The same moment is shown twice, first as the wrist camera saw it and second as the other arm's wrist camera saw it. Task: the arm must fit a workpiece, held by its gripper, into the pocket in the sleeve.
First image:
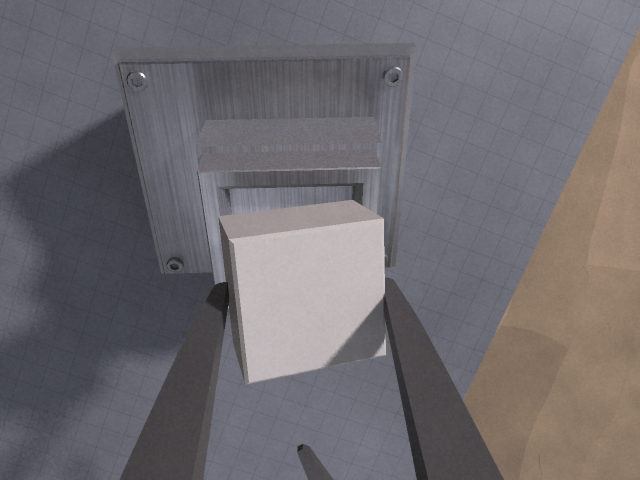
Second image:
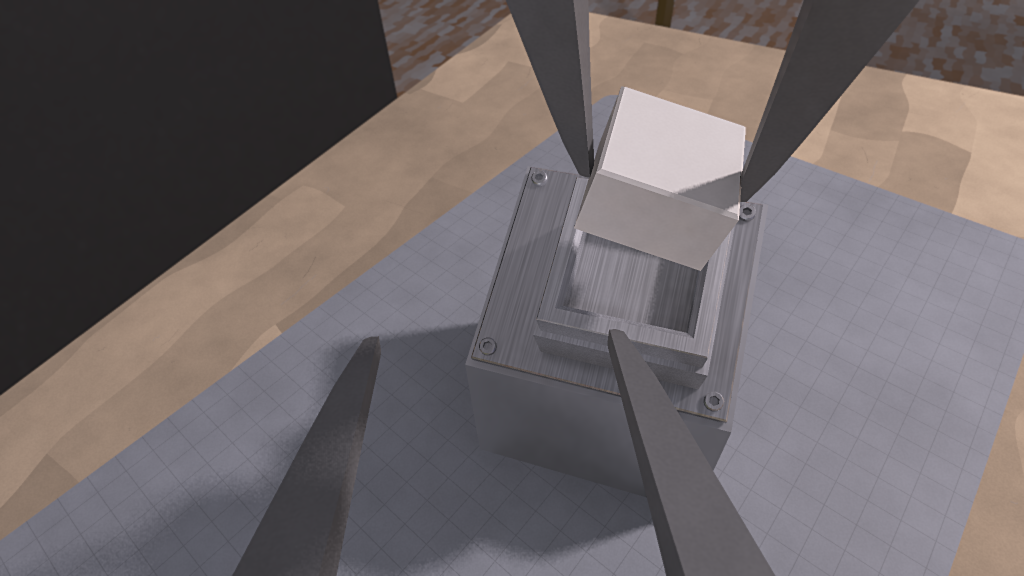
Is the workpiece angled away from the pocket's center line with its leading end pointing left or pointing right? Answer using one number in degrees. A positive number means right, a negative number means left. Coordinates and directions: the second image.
-16
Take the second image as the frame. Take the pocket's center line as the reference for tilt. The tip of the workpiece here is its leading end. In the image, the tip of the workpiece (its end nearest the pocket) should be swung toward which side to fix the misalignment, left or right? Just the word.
right
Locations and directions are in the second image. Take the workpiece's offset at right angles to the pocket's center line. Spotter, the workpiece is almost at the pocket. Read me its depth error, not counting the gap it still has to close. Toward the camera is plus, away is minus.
-7 mm
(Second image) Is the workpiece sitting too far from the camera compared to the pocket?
Yes
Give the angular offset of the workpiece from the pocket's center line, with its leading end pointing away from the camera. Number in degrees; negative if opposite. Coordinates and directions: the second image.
-16
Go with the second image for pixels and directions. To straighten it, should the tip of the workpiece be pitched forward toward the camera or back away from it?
The tip should be pitched back away from the camera.
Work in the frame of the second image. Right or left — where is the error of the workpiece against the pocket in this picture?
Right
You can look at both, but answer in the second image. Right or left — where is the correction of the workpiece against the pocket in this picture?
Left
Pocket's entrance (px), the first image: x=292, y=244
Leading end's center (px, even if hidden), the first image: x=291, y=271
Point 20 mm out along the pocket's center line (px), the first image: x=292, y=285
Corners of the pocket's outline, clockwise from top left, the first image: x=223, y=192, x=356, y=188, x=352, y=290, x=236, y=294
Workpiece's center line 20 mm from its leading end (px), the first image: x=311, y=298
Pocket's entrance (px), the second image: x=637, y=260
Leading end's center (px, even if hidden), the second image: x=645, y=205
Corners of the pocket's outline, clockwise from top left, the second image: x=591, y=197, x=710, y=217, x=688, y=331, x=562, y=303
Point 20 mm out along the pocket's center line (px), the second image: x=639, y=232
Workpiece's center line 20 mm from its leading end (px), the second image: x=672, y=154
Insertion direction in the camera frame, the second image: [0.16, 0.36, 0.92]
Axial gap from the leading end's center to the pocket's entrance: 23 mm
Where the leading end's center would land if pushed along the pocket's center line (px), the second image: x=641, y=240
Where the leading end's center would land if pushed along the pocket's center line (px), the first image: x=291, y=225
